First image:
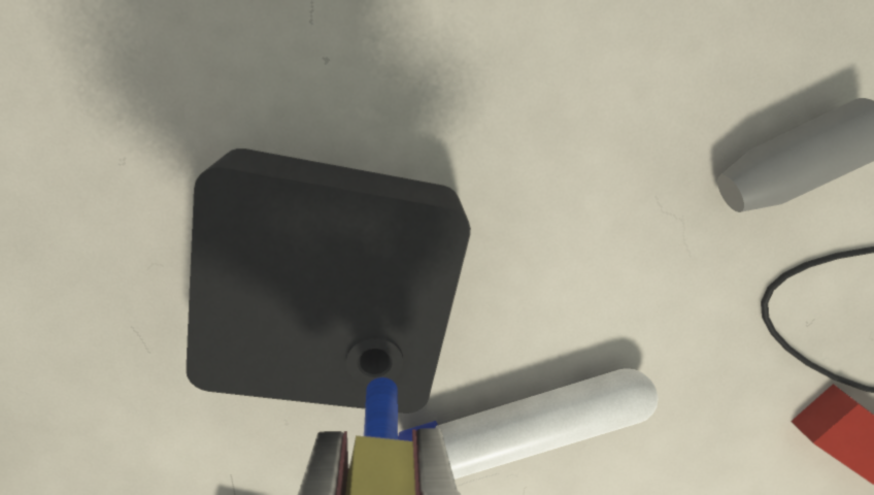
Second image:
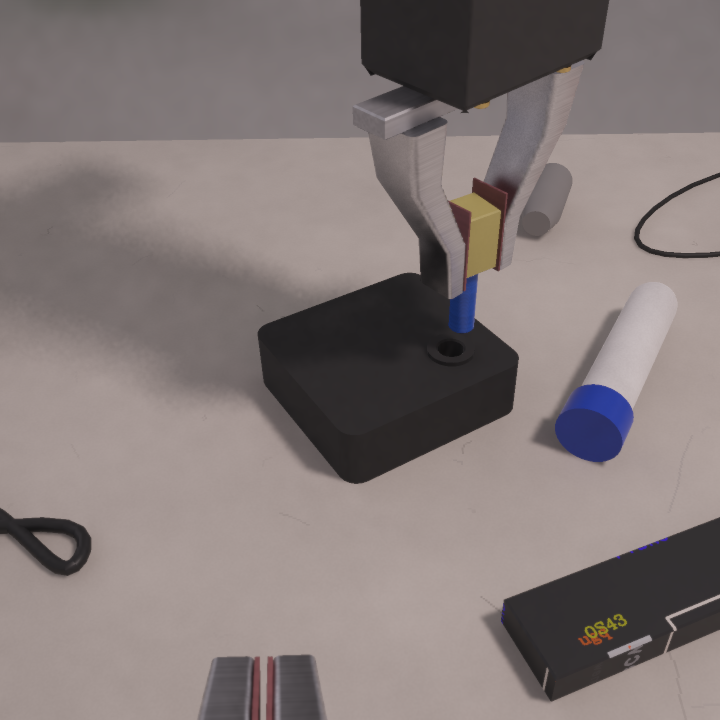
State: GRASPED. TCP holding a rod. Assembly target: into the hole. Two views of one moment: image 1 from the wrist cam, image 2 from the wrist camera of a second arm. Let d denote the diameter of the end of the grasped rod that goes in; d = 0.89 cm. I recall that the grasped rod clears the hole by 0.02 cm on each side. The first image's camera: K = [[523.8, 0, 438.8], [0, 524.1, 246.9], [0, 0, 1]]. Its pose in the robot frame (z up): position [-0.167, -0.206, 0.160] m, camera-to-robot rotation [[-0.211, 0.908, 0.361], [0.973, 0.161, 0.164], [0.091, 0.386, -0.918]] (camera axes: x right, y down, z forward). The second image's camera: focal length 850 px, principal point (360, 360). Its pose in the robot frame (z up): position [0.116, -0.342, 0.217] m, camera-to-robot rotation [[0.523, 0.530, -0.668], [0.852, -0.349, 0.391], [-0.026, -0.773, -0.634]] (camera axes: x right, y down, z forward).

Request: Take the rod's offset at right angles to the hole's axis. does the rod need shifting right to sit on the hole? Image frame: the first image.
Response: no

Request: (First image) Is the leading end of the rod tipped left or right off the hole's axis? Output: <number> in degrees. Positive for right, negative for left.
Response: 0

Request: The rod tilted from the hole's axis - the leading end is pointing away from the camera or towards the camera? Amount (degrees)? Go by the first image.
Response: Towards, 1°

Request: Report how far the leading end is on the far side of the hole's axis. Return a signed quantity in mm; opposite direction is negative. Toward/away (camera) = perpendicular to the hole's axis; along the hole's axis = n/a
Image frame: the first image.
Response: 2.2

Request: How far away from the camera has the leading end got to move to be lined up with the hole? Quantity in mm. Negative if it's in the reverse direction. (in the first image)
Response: -2.2

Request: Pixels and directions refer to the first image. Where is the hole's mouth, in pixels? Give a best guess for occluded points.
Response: (374, 362)

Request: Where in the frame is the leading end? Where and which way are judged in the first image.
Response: (382, 388)

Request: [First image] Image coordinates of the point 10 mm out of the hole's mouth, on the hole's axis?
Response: (374, 383)

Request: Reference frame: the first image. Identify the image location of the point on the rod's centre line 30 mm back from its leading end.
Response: (379, 470)

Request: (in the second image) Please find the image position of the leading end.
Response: (461, 326)

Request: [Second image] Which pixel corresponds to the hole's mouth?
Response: (450, 347)

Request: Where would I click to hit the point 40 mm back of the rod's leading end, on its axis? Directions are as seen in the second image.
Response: (468, 229)

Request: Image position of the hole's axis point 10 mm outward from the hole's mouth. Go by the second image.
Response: (452, 325)

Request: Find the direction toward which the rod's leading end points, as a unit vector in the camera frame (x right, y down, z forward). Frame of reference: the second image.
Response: [0.02, 0.76, 0.65]

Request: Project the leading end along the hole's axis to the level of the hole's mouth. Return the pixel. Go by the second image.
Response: (459, 347)

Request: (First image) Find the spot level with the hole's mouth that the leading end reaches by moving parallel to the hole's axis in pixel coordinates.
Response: (382, 368)

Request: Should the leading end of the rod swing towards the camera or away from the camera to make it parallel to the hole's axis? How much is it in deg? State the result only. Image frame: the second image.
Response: Towards, 1°
